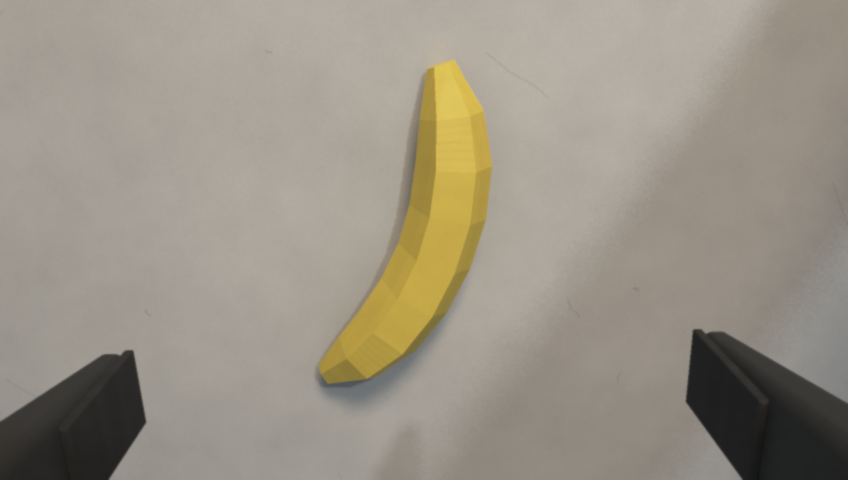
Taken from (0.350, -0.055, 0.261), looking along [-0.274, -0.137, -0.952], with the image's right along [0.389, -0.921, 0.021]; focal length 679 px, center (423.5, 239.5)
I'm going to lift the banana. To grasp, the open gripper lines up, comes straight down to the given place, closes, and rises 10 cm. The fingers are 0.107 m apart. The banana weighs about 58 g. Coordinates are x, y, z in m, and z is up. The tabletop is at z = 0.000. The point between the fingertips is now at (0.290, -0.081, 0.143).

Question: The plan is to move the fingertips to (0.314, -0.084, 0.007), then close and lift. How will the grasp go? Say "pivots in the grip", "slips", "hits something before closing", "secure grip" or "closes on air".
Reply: secure grip

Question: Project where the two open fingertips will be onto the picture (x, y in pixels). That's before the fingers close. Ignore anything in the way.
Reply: (300, 152) and (583, 142)

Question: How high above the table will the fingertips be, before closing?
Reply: 0.007 m

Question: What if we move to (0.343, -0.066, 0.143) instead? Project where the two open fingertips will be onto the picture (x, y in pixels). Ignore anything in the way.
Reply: (137, 102) and (761, 81)
